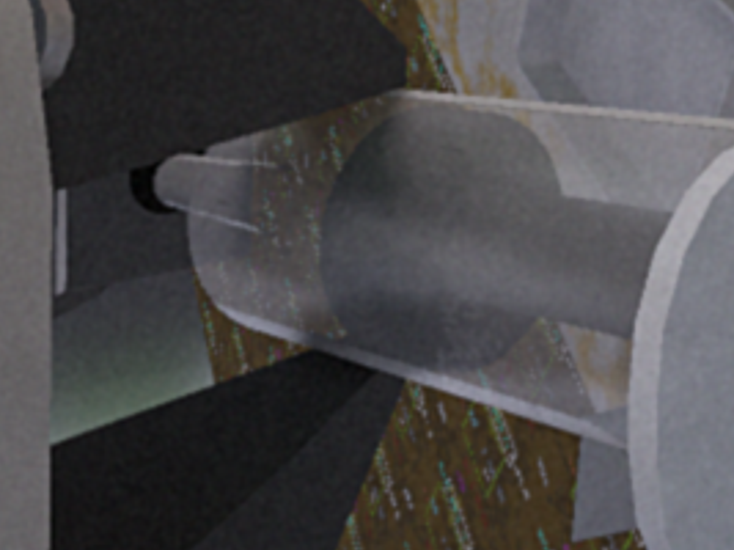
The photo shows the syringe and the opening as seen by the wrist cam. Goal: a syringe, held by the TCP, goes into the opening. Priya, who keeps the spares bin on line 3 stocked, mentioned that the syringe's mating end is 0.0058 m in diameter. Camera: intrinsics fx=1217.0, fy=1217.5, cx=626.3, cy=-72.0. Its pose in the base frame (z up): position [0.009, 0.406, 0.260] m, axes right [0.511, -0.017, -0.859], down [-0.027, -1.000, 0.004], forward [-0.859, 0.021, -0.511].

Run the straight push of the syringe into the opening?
Yes. It's lined up and straight, so guide it straight in.

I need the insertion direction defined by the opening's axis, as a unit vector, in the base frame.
[-0.94, 0.00, 0.33]

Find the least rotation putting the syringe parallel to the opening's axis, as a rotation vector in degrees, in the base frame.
[0, 0, 0]

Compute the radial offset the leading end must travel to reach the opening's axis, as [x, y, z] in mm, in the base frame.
[0.0, 0.5, -0.1]

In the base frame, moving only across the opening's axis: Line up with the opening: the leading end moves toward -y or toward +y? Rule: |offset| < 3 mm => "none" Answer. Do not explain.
none
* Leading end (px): (178, 180)
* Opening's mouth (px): (169, 172)
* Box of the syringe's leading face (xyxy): [154, 154, 201, 205]
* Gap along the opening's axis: 1.8 mm
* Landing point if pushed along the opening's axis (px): (168, 178)
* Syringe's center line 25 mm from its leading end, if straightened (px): (346, 214)
